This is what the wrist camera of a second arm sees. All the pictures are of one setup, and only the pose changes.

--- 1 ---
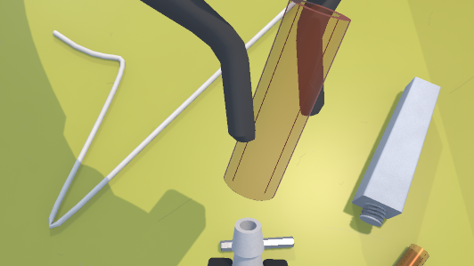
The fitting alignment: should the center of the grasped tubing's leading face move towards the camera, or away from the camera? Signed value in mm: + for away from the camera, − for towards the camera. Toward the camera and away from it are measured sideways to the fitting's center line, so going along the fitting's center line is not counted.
-5.8
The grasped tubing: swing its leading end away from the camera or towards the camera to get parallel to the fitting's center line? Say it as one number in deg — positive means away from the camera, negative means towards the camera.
3
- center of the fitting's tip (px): [248, 225]
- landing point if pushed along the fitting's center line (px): [248, 211]

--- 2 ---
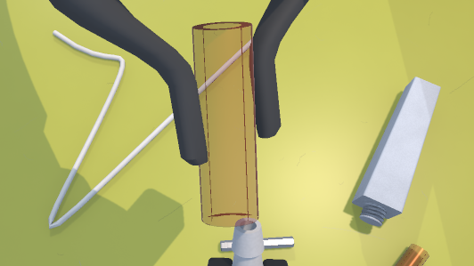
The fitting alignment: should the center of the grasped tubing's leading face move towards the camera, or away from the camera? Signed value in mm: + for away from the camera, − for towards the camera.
3.7
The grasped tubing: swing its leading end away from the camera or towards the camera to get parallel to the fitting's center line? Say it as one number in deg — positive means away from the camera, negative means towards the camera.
21
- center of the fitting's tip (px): [248, 225]
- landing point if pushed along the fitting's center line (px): [230, 234]

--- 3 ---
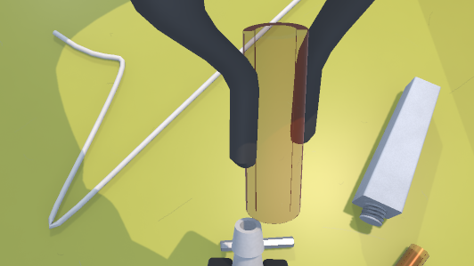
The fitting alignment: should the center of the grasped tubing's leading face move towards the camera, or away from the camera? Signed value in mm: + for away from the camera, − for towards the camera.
-4.3
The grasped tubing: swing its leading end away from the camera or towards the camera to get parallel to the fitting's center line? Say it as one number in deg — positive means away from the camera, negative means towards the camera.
0
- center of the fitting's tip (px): [248, 225]
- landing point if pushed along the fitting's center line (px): [272, 216]

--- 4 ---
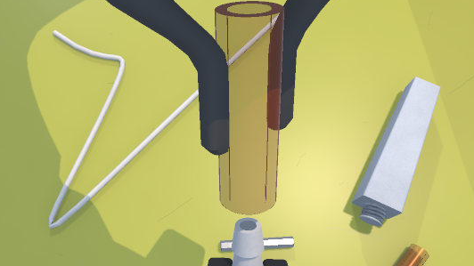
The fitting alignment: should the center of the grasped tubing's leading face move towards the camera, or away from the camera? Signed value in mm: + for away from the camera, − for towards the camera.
-0.1
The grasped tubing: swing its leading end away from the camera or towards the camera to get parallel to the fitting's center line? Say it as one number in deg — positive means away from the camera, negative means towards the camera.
0
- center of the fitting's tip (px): [248, 225]
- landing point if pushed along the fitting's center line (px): [247, 225]

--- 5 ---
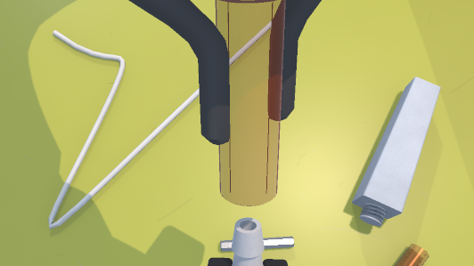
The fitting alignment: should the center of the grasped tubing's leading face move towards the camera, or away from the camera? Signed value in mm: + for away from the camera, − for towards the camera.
0.0
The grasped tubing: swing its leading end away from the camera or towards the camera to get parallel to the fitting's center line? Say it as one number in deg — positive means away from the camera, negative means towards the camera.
0
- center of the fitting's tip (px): [248, 225]
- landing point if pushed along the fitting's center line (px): [248, 225]

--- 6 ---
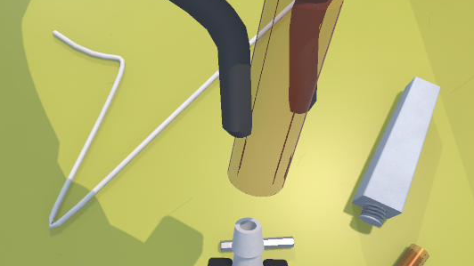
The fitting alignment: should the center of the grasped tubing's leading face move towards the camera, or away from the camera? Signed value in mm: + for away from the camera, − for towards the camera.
-0.8
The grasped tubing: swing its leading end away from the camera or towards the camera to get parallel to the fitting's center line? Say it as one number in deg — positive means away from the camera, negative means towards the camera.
-11
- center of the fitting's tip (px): [248, 225]
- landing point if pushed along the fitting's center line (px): [254, 223]

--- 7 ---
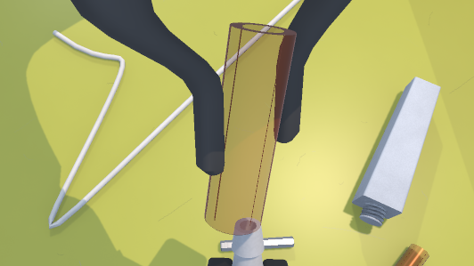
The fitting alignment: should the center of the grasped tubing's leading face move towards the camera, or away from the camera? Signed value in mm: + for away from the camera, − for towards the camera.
3.8
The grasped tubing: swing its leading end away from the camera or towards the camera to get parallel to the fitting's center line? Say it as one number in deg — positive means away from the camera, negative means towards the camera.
7
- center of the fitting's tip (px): [248, 225]
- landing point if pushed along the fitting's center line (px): [232, 234]
